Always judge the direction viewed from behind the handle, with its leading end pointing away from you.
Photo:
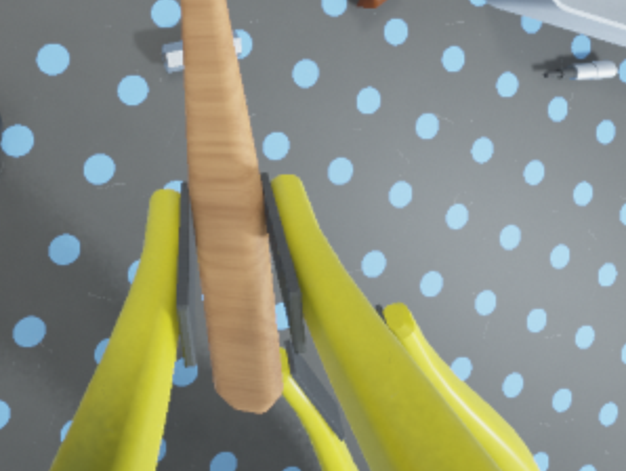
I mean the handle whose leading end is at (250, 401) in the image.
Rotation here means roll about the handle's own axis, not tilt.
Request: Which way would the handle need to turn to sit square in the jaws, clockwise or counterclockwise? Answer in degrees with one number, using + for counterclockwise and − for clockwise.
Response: 18.3
